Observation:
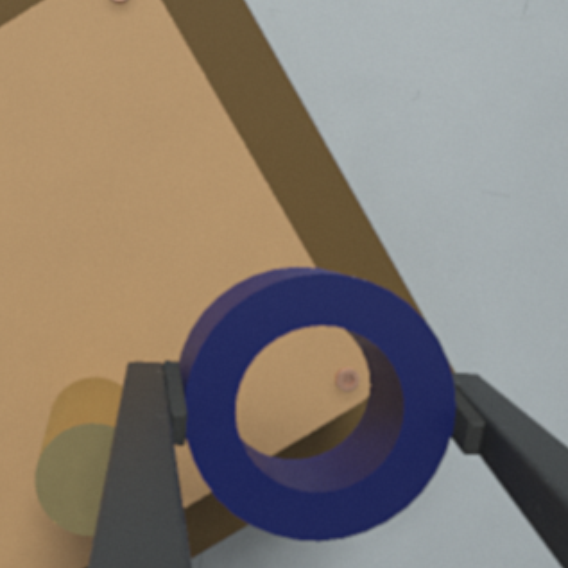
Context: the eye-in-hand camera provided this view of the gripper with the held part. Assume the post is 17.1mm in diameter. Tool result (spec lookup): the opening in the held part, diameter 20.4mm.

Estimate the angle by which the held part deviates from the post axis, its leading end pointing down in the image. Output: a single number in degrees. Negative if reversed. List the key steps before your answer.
Leading end at [295, 387]
10 mm back along its center line: [312, 402]
If it were straight, that would be at [312, 402]
The difference has a component of 0.1 px up in the image
At about 7.84 px/mm, that's 0.1 / 7.84 = 0.0 mm
Its back end leans asin(0.0 / 10) = 0° that way
=> 0
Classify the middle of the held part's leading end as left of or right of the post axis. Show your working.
Leading end at [295, 387], post at [93, 480]
Gap along the axis ≈ 8.0 mm
Pushed straight on, it lands at [283, 376]
Its miss has a component of 189.6 px right
Scale that way ≈ 6.83 px/mm
Offset = 189.6 / 6.83 = 27.8 mm
=> Right
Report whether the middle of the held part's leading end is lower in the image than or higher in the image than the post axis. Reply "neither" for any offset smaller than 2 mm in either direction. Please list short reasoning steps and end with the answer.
Leading end at [295, 387], post at [93, 480]
Gap along the axis ≈ 8.0 mm
Pushed straight on, it lands at [283, 376]
Its miss has a component of 102.2 px up in the image
Scale that way ≈ 6.7 px/mm
Offset = 102.2 / 6.7 = 15.3 mm
=> Higher
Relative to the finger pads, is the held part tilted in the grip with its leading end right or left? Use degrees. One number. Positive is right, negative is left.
0
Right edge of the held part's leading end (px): [414, 386]
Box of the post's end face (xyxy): [35, 423, 150, 535]
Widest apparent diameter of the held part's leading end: 242 px
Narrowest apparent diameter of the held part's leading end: 233 px
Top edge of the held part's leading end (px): [298, 266]
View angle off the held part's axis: 16 degrees
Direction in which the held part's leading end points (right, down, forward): [-0.03, -0.12, 0.99]
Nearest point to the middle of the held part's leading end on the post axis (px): [92, 497]
